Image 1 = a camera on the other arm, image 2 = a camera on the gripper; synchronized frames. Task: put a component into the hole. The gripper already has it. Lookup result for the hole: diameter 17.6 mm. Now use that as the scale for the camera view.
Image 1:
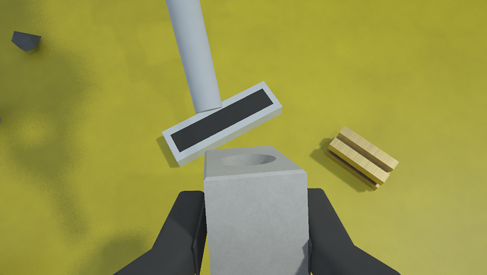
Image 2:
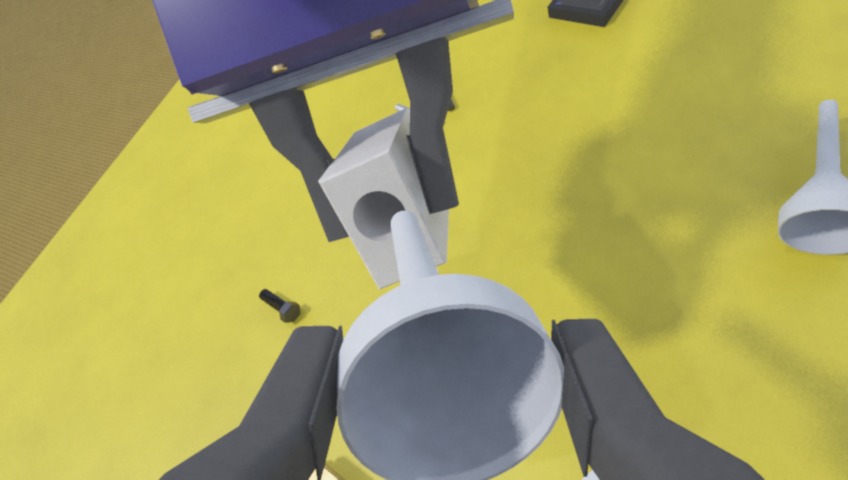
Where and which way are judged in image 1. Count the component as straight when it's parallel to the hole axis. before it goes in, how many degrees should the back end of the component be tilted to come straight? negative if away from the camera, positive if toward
+5°

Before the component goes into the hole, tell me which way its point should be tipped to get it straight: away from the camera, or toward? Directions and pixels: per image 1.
Away

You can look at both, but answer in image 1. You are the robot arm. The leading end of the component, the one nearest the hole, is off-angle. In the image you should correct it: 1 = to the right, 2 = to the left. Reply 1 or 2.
2

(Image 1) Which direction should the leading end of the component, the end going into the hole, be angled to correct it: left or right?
left

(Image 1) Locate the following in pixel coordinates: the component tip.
(209, 110)

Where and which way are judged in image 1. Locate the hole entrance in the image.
(247, 159)

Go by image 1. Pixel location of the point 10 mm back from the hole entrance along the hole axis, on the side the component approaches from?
(245, 126)

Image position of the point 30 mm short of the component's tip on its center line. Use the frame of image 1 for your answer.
(184, 8)

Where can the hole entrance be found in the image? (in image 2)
(379, 216)

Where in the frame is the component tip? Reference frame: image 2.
(404, 223)

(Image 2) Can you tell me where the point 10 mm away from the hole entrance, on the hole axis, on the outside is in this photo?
(375, 228)

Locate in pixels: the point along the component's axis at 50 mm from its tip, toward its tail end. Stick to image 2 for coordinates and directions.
(428, 311)

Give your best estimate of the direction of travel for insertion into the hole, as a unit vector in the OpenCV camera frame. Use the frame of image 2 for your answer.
[0.06, -0.40, 0.92]

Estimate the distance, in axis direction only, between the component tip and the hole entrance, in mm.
15.4 mm

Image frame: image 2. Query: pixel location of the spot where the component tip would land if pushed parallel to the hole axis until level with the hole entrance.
(408, 205)

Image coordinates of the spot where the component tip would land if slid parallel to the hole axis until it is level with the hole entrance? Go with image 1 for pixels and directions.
(212, 161)

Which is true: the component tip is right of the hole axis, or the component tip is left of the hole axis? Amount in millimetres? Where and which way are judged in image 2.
right, 8.0 mm

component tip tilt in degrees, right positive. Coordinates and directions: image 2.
-11

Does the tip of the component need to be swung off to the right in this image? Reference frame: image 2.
Yes.

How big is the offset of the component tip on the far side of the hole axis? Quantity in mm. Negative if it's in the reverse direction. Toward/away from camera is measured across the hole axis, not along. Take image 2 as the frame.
-6.5

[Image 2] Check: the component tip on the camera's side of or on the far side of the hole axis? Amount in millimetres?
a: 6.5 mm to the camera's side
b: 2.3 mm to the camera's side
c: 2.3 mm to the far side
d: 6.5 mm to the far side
a
